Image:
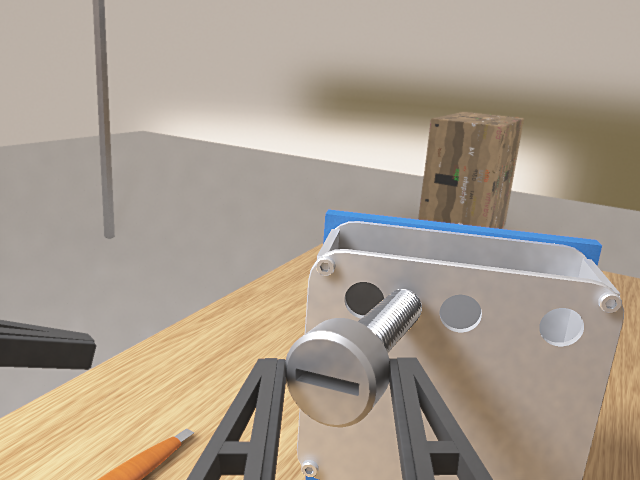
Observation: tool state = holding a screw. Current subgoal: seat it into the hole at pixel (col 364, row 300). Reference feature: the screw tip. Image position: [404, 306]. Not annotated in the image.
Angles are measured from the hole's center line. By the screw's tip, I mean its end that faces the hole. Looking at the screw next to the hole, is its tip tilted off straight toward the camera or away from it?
Its tip is tilted off away from the camera.
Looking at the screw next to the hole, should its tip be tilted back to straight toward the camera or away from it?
Its tip should be tilted back toward the camera.
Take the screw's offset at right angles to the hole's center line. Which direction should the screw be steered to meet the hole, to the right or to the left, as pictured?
It should be steered to the left.
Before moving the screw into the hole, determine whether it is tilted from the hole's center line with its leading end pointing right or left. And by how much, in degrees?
right, 16°
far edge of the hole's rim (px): [361, 318]
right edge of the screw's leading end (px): [421, 311]
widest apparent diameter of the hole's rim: 40 px
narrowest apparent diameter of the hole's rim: 36 px
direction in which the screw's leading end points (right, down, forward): [0.42, -0.17, 0.89]
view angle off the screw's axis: 24°
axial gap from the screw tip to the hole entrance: 2 mm
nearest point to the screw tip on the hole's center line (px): [363, 302]
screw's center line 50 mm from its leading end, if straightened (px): [397, 392]
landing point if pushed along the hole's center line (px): [404, 304]
